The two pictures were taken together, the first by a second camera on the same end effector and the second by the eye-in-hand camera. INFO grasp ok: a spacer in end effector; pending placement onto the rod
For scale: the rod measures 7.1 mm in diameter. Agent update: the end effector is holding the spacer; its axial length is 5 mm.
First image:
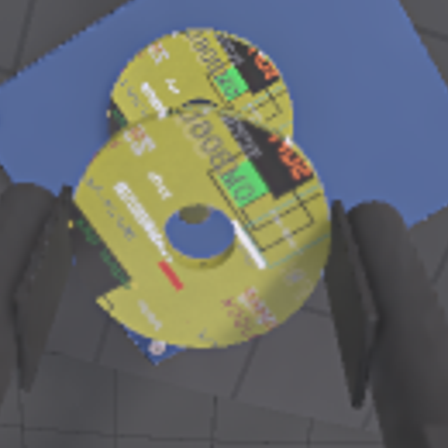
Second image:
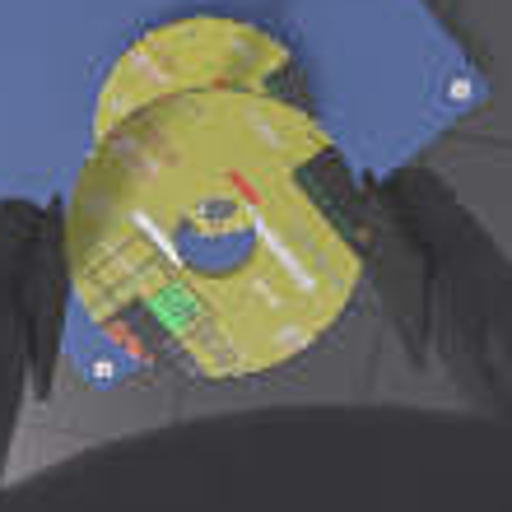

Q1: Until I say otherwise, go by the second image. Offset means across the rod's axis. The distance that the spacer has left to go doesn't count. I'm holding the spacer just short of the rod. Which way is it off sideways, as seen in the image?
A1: Left.
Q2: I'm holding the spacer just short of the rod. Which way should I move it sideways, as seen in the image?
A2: Right.
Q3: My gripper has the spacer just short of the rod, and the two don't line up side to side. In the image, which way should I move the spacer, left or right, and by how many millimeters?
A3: Right, 1.6 mm
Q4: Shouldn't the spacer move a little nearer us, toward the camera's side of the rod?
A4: Yes
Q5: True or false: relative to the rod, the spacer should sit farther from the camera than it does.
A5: False
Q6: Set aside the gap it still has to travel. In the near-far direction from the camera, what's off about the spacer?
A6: It's too far from the camera.
